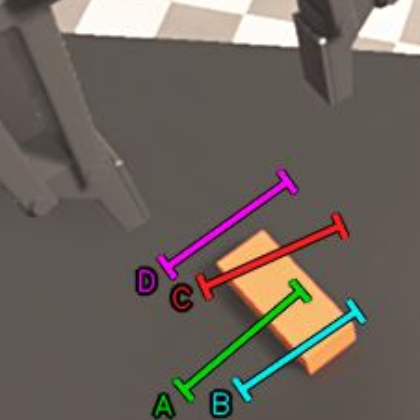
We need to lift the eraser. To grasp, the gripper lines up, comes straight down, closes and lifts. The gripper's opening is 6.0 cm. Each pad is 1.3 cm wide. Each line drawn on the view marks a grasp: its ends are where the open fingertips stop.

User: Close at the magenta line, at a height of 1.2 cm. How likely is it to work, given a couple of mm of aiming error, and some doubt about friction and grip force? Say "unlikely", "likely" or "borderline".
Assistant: unlikely
